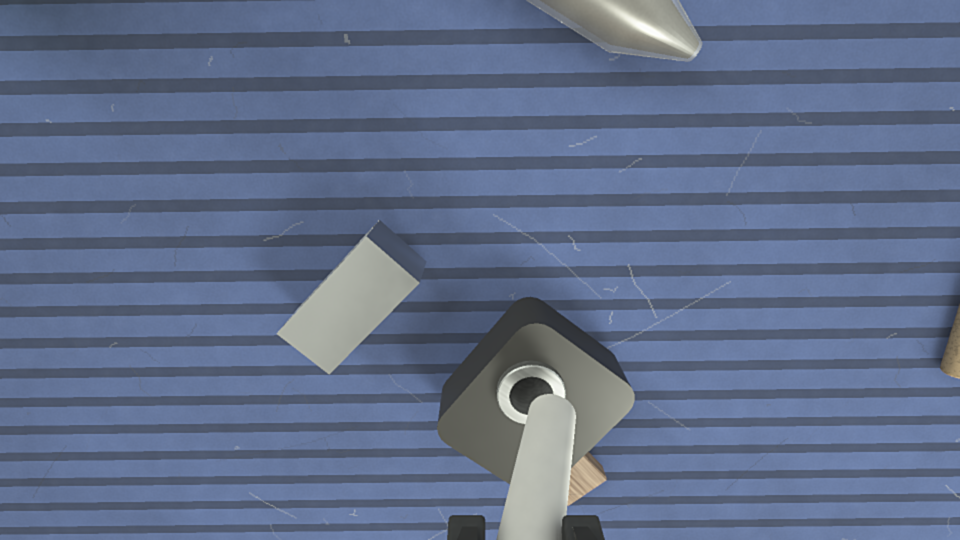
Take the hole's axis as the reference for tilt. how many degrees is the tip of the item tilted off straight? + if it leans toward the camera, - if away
-3.3°

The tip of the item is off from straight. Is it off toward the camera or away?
away

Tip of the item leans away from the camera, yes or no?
Yes

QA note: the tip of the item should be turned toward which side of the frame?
Left

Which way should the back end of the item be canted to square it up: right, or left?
It should be canted right.

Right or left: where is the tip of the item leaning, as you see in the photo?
right

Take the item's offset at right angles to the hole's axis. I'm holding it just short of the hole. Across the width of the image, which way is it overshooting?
To the right.

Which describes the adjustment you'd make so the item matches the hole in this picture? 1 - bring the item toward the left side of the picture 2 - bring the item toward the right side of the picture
1
